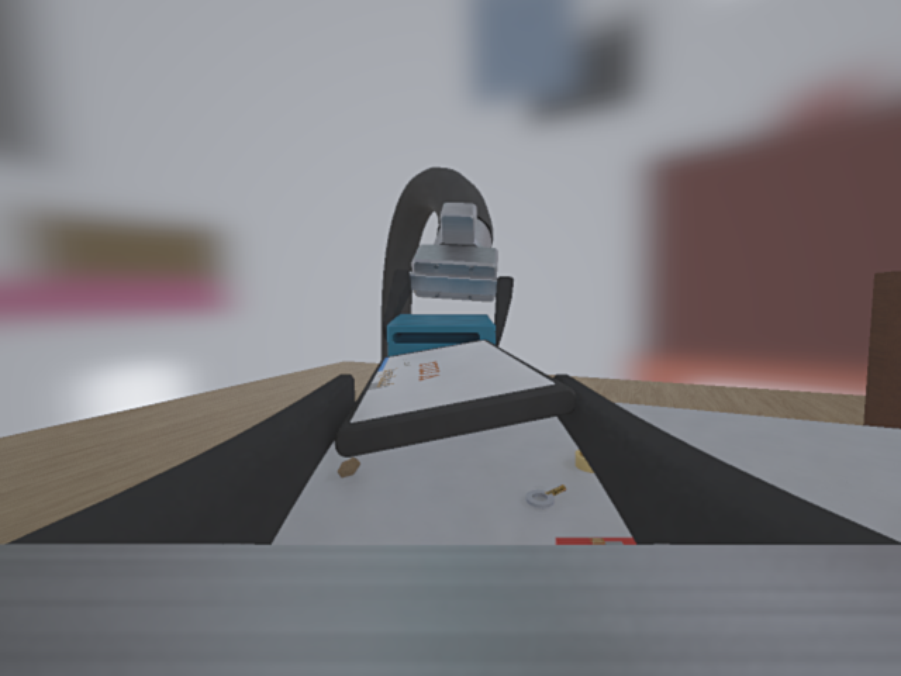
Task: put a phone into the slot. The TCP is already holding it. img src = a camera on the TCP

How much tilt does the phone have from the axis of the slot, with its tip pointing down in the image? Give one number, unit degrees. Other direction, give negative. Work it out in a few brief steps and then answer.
Tip at (435, 354)
50 mm back along its center line: (441, 371)
If it were straight, that would be at (430, 381)
The difference has a component of 10.0 px up in the image
At about 2.14 px/mm, that's 10.0 / 2.14 = 4.7 mm
Its rear end leans asin(4.7 / 50) = 5° that way, so its tip points down in the image
Final answer: 5
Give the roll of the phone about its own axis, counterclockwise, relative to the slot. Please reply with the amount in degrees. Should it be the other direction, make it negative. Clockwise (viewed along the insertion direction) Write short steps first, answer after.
Across its tip, its midline runs from (382, 364) to (487, 345)
Matched to the slot, that would run from (381, 355) to (488, 353)
So it's rolled about 9° counterclockwise
Final answer: 9
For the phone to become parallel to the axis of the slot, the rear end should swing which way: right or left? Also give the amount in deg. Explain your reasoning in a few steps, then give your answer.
Tip at (435, 354)
50 mm back along its center line: (441, 371)
If it were straight, that would be at (430, 381)
The difference has a component of 11.2 px right
At about 2.23 px/mm, that's 11.2 / 2.23 = 5.0 mm
Its rear end leans asin(5.0 / 50) = 6° that way, so its tip points left
Final answer: Left, 6°
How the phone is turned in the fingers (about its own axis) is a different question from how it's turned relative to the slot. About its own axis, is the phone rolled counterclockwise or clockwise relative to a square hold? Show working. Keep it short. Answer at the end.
Across its tip, its midline runs from (382, 364) to (487, 345)
Square in the fingers, that would run from (381, 355) to (488, 353)
So it's rolled about 9° counterclockwise
Final answer: Counterclockwise
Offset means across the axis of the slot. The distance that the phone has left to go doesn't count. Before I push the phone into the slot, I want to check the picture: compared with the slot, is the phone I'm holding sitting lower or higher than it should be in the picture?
higher
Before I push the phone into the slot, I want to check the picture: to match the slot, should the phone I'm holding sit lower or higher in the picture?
lower
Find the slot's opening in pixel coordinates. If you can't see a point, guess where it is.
(436, 338)
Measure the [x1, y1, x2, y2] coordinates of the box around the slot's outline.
[392, 332, 479, 343]
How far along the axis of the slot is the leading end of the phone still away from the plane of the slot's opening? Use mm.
Can't tell exactly when looking along the axis: roughly 54 to 82 mm. A side view would settle it.
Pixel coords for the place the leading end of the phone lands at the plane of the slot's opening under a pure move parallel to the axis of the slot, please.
(439, 335)
